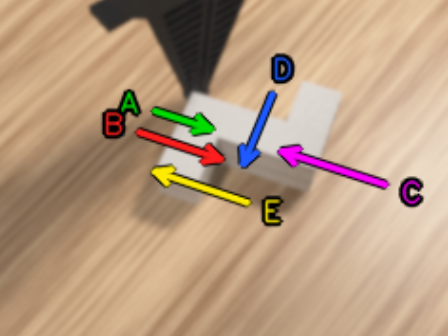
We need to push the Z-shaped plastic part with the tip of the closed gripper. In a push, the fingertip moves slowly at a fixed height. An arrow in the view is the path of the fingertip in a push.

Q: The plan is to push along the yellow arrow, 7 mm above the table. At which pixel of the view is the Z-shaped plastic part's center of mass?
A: (250, 142)

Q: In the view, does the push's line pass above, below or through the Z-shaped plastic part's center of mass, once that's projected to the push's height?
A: Below it

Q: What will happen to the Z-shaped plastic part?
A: It slides, and turns clockwise by about 30° (seen from above).
